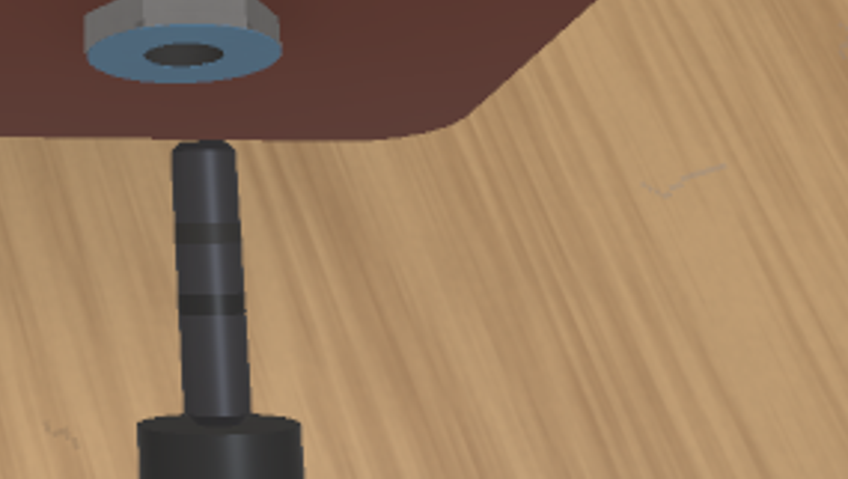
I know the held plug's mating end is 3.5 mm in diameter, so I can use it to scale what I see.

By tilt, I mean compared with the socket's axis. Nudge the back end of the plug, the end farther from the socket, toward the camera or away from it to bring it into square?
Toward the camera
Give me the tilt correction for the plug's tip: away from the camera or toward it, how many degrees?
Away from the camera, 12°
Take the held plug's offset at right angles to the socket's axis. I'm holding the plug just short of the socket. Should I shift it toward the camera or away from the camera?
I should shift it toward the camera.
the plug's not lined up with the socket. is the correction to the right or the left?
to the left
